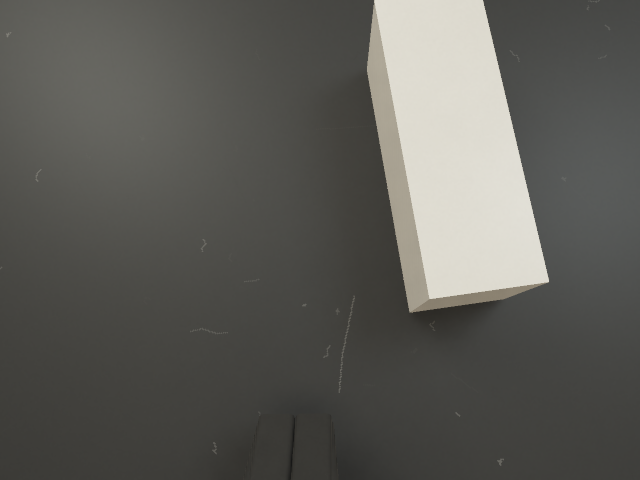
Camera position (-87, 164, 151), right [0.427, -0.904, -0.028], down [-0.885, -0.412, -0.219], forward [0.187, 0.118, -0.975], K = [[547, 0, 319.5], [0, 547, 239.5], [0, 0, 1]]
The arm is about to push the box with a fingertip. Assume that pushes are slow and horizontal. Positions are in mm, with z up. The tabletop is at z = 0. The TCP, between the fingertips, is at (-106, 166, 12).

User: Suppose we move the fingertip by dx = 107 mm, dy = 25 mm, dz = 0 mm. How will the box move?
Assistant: It slides, and turns clockwise by about 10° (seen from above).
